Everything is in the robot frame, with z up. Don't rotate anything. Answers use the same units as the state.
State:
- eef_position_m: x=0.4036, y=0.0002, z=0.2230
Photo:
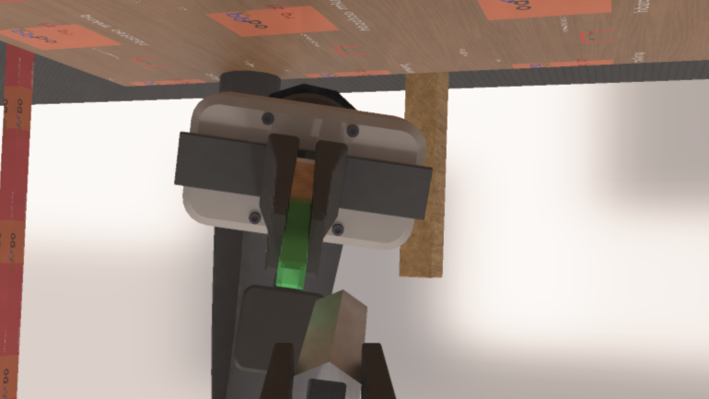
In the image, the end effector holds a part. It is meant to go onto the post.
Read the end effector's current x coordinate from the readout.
0.4036 m
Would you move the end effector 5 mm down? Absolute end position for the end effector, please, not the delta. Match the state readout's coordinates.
x=0.4036, y=0.0002, z=0.2180
